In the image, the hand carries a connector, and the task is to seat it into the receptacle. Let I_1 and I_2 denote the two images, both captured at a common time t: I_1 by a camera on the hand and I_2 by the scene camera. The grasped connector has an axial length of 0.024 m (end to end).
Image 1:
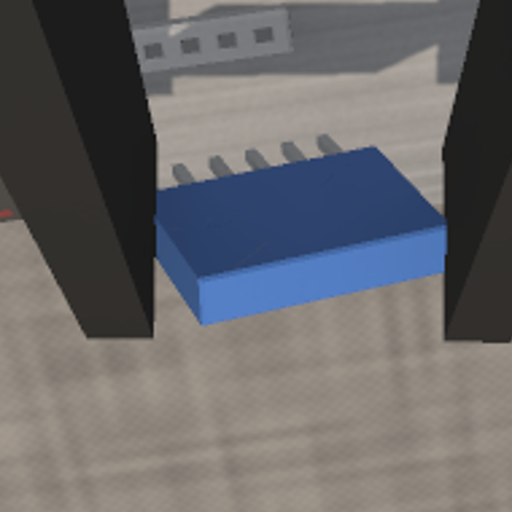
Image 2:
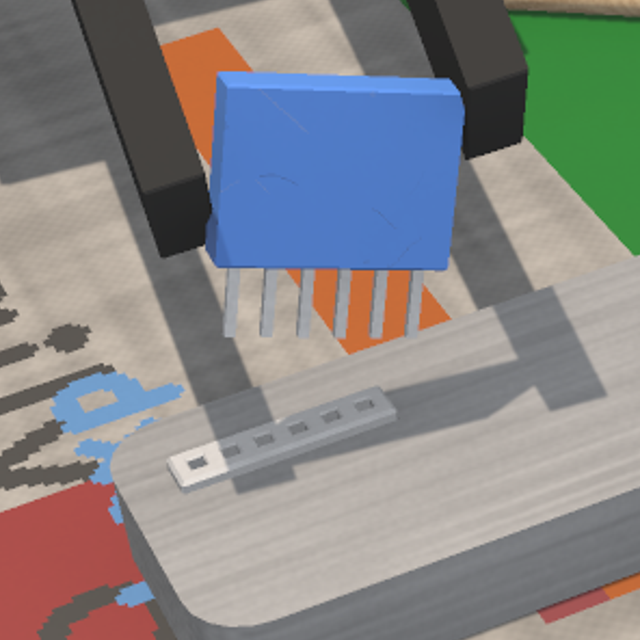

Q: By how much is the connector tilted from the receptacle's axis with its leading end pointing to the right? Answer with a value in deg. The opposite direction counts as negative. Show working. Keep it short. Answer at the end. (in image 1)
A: Leading end at x=232, y=158
20 mm back along its center line: x=309, y=253
If it were straight, that would be at x=243, y=303
The difference has a component of 68.4 px to the right
At about 11.9 px/mm, that's 68.4 / 11.9 = 5.7 mm
Its back end leans asin(5.7 / 20) = 17° that way, so its leading end points to the left
=> -17
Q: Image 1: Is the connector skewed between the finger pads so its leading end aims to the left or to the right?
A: left
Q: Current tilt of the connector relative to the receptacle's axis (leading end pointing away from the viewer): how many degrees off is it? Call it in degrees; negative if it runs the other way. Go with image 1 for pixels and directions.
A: +12
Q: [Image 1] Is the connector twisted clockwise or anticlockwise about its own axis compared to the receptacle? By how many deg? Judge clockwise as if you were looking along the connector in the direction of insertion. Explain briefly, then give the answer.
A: Across its leading end, its midline runs from x=135, y=177 to x=327, y=138
Matched to the receptacle, that would run from x=136, y=188 to x=326, y=127
So it's rolled about 7° clockwise
=> 7° clockwise
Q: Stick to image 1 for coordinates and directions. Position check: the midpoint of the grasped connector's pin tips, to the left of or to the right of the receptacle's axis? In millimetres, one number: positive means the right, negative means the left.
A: +4.9
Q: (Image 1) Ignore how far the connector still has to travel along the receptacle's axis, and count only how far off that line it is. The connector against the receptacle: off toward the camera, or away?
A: away
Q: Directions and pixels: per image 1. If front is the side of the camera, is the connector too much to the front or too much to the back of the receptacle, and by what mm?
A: Too much to the back, 3.7 mm.
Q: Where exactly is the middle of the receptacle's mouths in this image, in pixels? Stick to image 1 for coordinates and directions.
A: x=172, y=49
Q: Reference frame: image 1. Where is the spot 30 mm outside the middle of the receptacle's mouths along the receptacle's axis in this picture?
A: x=182, y=255
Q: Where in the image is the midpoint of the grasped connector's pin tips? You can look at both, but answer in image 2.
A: x=320, y=335
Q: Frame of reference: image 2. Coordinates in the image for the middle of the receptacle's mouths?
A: x=281, y=432
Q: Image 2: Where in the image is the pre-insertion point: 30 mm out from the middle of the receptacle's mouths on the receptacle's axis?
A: x=228, y=169
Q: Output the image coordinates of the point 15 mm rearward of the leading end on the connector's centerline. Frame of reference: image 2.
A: x=334, y=180
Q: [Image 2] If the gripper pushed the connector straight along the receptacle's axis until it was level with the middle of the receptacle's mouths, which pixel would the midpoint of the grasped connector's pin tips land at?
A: x=339, y=439
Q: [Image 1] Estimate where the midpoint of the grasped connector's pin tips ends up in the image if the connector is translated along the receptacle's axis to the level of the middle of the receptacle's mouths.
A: x=226, y=78
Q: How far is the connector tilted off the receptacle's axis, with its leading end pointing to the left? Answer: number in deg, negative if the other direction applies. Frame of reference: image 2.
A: +15
